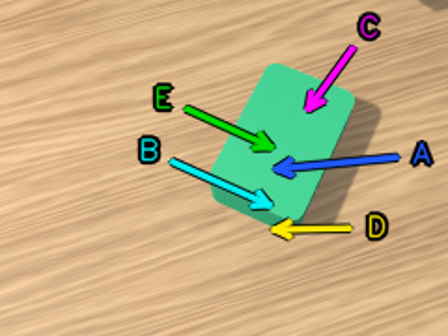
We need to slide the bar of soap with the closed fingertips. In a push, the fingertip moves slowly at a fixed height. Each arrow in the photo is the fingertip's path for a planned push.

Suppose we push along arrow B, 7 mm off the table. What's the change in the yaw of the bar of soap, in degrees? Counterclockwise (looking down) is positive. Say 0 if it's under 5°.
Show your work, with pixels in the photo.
The push goes from (172, 161) to (269, 205).
In the photo, it goes mostly right.
The center of mass is at (282, 146). Projected to the push's height, it's at (281, 150).
The push's line passes below the center of mass.
Pushing right, below the center of mass, turns it counterclockwise.
Answer: 36
